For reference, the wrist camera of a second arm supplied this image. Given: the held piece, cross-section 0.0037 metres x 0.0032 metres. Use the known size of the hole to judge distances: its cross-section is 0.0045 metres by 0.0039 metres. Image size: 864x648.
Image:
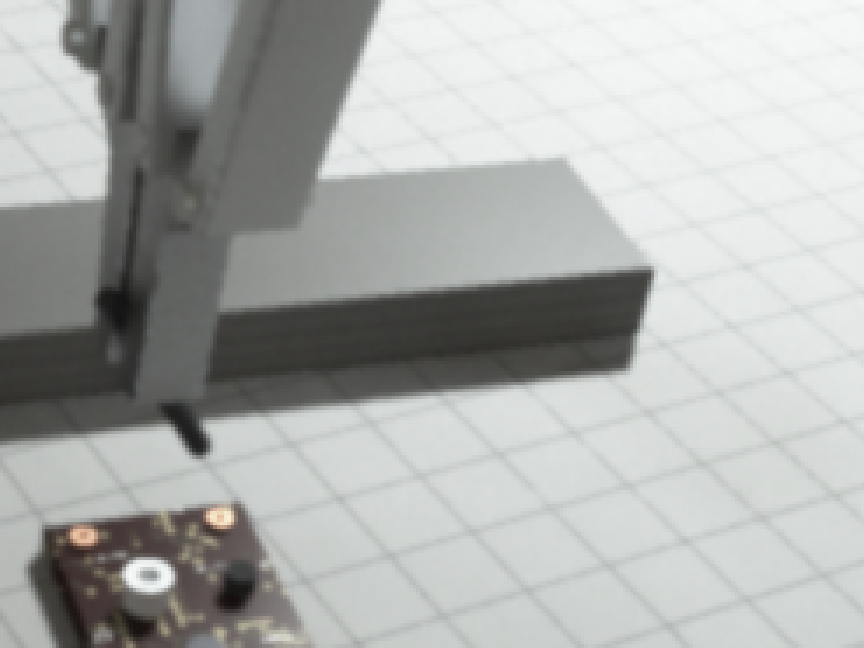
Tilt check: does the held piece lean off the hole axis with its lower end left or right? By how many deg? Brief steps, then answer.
Lower end at [202, 449]
30 mm back along its center line: [114, 311]
If it were straight, that would be at [221, 275]
The difference has a component of 102.0 px left
At about 7.25 px/mm, that's 102.0 / 7.25 = 14.1 mm
Its upper end leans asin(14.1 / 30) = 28° that way, so its lower end points right
=> Right, 28 deg
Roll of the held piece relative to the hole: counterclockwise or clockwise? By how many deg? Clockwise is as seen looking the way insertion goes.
Hard to tell from this view: probably between 22 deg clockwise and 30 deg counterclockwise. I'd look again from closer, or from another side.
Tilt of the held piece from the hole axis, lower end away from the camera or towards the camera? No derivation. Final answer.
Away
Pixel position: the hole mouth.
[148, 575]
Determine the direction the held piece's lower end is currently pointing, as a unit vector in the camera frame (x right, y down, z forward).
[0.42, 0.55, 0.72]
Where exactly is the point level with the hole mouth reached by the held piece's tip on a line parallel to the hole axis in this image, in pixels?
[187, 582]
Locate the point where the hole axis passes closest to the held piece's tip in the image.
[161, 442]
